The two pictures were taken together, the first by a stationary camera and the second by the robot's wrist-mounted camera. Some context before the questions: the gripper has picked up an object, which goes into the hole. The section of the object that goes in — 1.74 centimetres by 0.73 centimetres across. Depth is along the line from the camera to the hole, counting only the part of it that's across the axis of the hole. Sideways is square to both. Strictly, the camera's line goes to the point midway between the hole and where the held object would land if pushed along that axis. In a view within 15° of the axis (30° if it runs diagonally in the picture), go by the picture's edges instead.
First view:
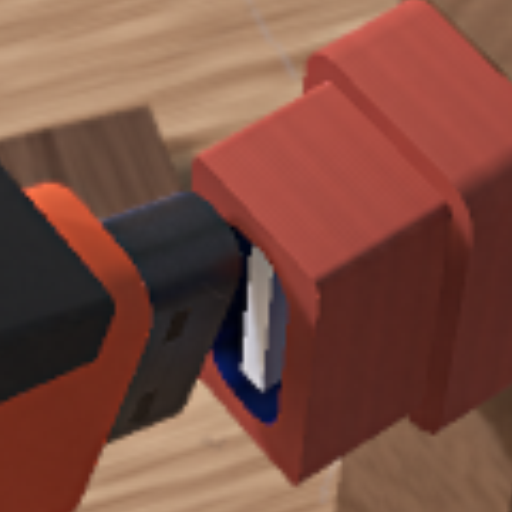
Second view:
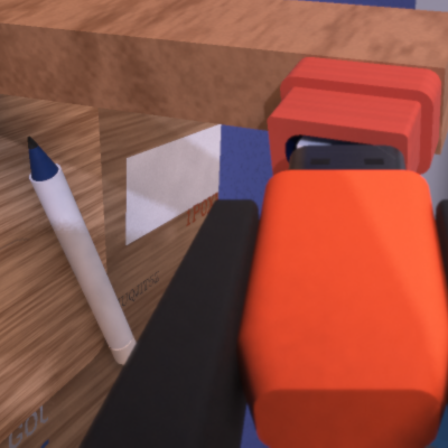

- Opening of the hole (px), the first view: (246, 325)
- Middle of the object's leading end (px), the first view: (180, 304)
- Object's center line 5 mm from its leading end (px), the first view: (119, 328)
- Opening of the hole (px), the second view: (336, 159)
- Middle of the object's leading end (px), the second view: (347, 164)
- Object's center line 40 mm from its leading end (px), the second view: (347, 403)
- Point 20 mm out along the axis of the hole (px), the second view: (291, 241)
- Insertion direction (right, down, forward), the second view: [0.29, -0.48, 0.83]
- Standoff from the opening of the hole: 3.8 mm
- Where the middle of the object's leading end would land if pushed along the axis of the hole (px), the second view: (354, 150)
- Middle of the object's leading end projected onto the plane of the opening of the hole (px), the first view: (229, 276)
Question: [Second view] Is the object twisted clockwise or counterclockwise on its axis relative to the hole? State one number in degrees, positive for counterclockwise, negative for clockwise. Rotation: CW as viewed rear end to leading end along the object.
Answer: -2
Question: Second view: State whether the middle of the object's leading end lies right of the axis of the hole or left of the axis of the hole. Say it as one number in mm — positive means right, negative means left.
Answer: 1.8
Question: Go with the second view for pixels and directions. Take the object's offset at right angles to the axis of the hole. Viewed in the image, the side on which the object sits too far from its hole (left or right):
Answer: Right
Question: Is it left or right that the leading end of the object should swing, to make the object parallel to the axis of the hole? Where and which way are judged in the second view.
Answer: Right
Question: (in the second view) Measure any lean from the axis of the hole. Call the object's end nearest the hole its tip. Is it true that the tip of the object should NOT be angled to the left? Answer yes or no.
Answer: yes
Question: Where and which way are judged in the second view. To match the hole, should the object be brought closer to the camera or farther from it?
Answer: Farther
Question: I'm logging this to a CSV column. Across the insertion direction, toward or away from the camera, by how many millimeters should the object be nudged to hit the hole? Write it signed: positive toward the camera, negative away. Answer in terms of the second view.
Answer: -3.2
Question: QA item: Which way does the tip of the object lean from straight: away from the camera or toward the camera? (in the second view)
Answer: The tip leans 7° away from the camera.
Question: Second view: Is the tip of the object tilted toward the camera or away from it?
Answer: away
